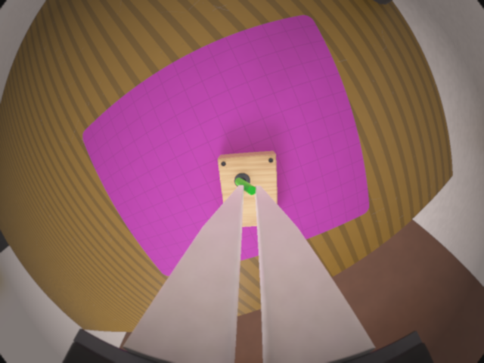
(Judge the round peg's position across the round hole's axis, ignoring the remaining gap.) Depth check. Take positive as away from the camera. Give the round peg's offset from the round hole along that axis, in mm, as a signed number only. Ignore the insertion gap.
-3.3
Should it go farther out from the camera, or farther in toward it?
Farther out from the camera, 3.3 mm.
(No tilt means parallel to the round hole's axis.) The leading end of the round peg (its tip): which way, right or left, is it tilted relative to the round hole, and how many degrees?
Left, 15°
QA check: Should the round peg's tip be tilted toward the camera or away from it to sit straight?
The tip should be tilted 12° toward the camera.
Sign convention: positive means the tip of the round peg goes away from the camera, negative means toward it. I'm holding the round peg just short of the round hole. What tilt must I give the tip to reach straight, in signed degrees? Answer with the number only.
-12
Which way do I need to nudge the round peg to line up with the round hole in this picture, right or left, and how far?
Right, 3.5 mm
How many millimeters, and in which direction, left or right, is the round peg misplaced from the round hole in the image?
3.5 mm, left
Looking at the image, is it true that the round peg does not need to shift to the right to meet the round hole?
No
